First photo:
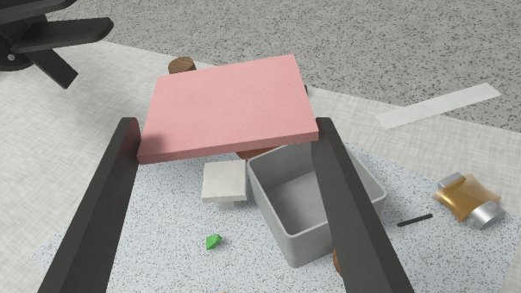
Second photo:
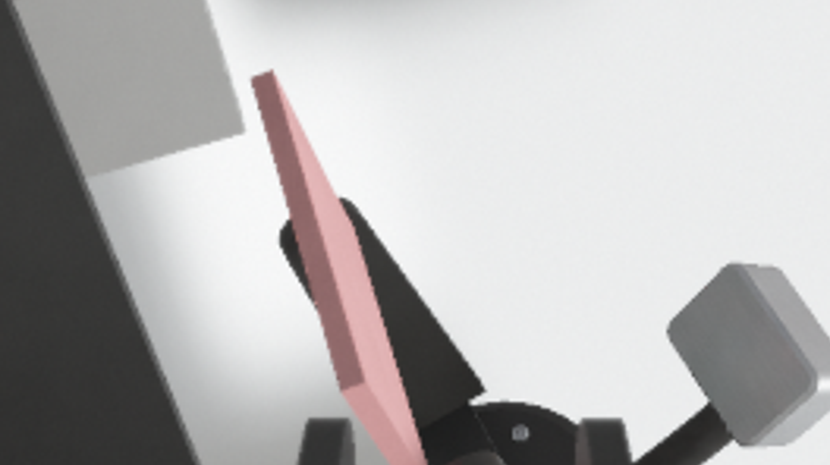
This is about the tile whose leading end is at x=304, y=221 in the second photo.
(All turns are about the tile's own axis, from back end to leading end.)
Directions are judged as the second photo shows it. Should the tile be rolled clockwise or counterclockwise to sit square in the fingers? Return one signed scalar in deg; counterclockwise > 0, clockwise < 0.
+10
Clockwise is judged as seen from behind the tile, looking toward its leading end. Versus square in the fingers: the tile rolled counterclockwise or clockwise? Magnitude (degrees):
10° counterclockwise
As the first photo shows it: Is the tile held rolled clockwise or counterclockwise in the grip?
counterclockwise
